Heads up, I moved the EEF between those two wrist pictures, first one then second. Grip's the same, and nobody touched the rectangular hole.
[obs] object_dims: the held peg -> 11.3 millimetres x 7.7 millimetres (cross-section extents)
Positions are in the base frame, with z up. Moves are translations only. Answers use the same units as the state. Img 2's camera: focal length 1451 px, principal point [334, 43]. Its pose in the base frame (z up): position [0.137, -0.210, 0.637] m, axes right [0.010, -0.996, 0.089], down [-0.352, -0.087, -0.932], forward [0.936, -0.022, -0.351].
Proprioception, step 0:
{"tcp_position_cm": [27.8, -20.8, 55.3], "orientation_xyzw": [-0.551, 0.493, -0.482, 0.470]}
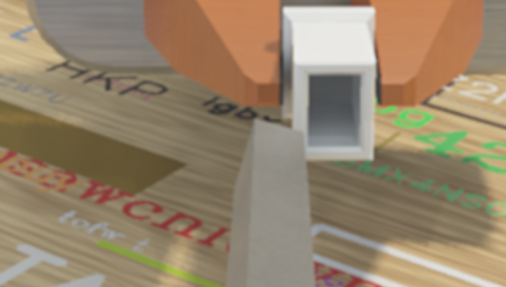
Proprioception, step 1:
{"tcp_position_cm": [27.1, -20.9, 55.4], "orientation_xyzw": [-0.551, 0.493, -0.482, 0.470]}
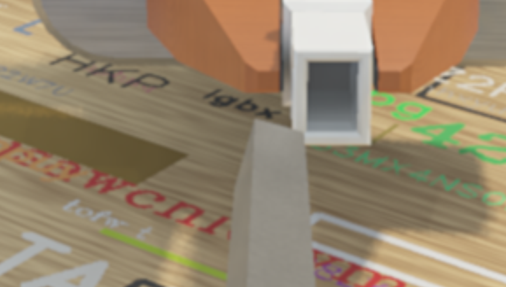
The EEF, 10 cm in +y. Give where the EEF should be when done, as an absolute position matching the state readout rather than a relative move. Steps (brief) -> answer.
Now at [27.1, -20.9, 55.4]
Move by [0.0, 10.0, 0.0]
x: 27.1 + 0.0 = 27.1
y: -20.9 + 10.0 = -10.9
z: 55.4 + 0.0 = 55.4
Answer: [27.1, -10.9, 55.4]
